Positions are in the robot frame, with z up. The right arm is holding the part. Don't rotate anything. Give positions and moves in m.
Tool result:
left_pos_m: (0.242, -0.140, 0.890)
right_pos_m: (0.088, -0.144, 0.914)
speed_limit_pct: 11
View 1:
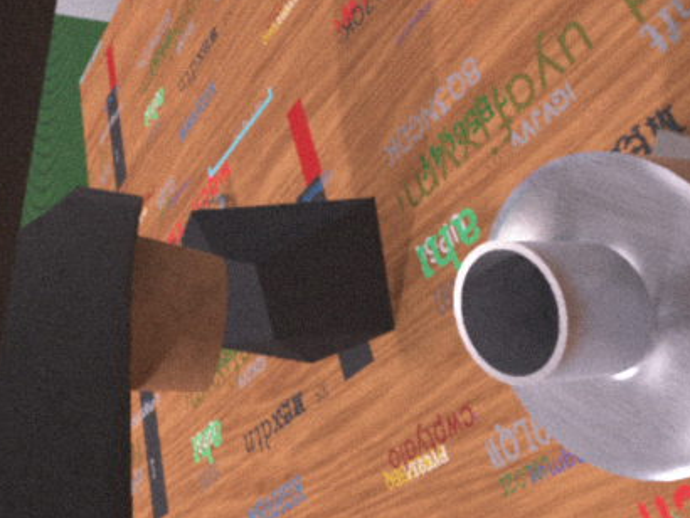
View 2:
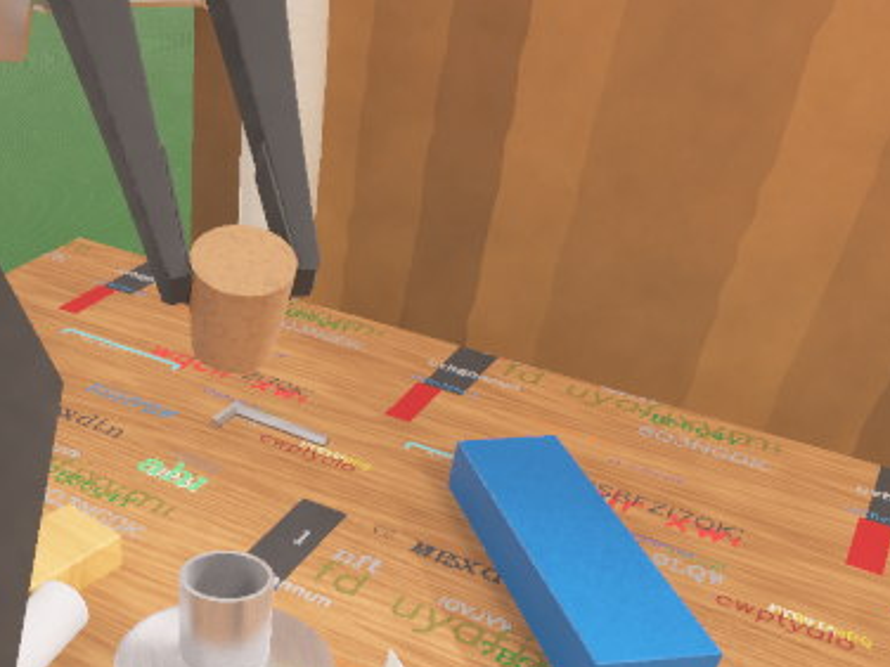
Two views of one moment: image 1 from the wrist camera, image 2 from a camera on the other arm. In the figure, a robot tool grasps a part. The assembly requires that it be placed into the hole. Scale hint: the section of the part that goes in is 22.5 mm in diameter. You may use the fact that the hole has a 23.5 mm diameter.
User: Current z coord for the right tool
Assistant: 0.914

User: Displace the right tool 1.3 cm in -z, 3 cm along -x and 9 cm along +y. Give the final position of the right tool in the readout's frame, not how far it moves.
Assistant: (0.058, -0.054, 0.901)

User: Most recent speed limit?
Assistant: 11%
